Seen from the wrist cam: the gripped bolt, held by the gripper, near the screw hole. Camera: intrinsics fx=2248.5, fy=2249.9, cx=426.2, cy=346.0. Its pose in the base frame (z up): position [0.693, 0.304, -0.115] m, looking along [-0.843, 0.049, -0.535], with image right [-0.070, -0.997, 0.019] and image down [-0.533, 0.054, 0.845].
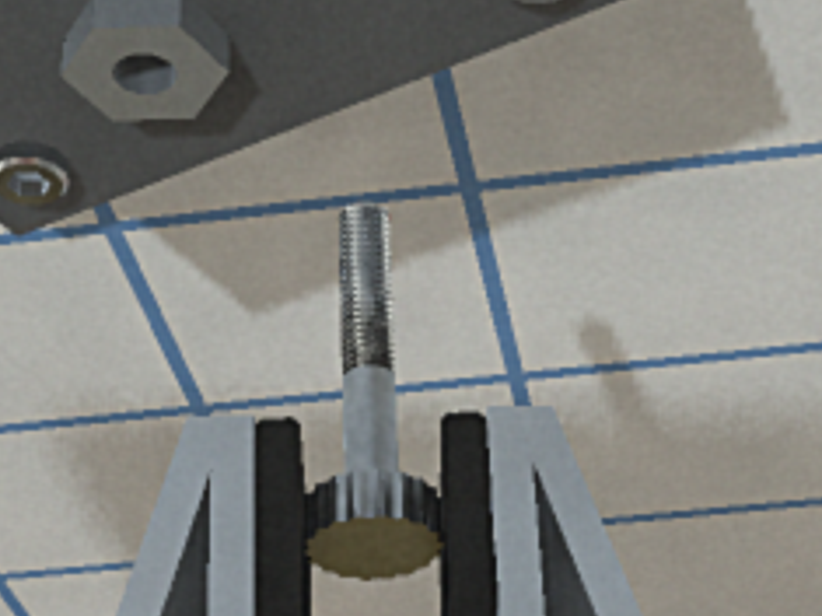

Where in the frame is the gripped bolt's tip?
[364, 215]
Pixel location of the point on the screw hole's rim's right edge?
[176, 75]
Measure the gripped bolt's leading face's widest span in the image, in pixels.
52
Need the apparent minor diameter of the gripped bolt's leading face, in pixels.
31
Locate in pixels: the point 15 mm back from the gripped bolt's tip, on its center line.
[370, 442]
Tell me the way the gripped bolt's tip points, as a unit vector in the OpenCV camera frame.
[-0.04, -0.84, 0.54]
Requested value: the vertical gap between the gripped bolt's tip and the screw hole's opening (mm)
5.2
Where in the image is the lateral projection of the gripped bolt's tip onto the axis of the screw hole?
[140, 149]
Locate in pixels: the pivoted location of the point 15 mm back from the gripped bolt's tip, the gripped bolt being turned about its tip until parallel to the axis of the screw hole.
[365, 443]
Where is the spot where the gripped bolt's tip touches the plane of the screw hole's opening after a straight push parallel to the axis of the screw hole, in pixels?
[363, 142]
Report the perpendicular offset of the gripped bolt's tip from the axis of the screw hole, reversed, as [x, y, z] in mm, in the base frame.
[7.3, 11.6, 0.0]
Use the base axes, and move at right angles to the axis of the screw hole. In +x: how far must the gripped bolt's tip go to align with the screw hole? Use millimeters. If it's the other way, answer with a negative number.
7.3
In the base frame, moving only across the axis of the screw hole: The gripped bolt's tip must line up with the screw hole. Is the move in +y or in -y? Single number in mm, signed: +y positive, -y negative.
11.6
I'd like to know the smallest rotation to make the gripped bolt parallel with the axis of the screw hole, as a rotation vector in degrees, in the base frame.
[-1, 0, 0]
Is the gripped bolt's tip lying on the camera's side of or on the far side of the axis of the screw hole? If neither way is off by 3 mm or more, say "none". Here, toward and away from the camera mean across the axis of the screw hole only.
Far side
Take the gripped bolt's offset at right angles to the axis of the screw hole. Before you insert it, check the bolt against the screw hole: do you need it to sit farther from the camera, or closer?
Closer
